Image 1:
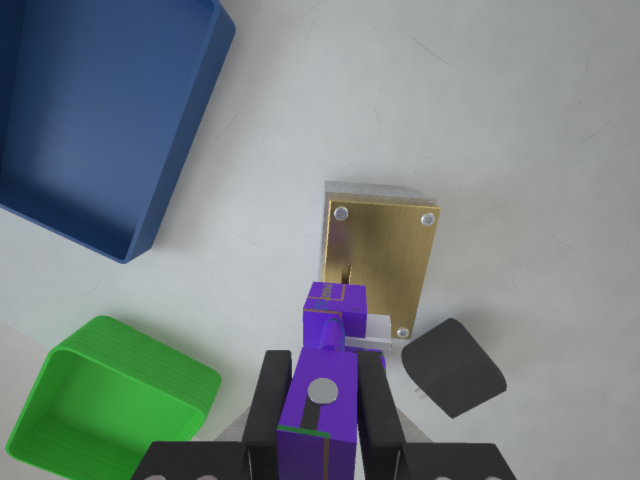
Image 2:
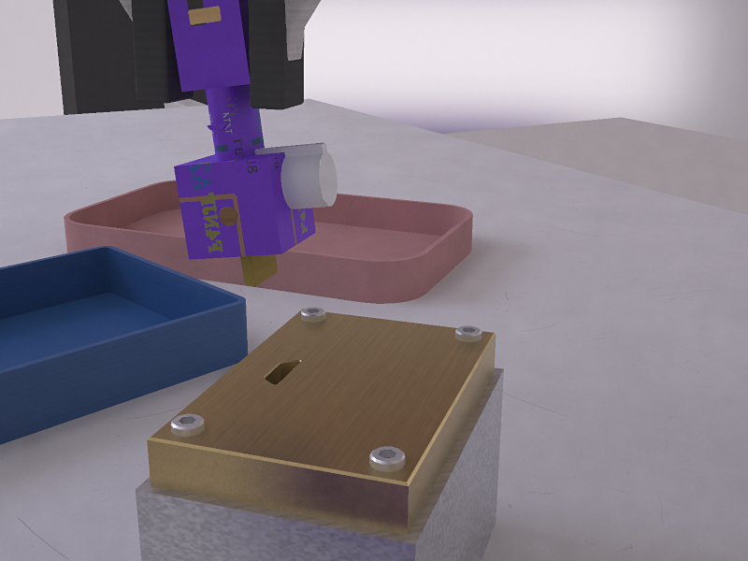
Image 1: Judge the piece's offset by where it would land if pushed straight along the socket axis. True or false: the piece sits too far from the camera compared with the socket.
False

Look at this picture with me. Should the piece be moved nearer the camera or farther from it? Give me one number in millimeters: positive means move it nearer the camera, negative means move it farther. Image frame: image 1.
-2 mm

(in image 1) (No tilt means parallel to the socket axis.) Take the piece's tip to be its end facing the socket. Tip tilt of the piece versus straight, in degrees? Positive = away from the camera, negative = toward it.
+4°

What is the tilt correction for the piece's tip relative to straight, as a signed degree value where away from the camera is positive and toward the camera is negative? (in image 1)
-4°

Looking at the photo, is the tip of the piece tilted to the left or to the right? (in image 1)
To the right.

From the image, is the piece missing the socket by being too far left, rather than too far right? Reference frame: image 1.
Yes

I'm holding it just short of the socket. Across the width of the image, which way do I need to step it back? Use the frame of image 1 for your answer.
To the right.

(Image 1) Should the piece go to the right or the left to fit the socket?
It should go to the right.

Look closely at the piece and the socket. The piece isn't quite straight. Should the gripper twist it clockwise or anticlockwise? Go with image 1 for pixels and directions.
clockwise

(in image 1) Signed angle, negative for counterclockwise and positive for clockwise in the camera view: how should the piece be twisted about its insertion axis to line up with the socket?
3°

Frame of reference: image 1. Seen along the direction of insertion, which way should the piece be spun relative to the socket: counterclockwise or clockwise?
It should be spun clockwise.
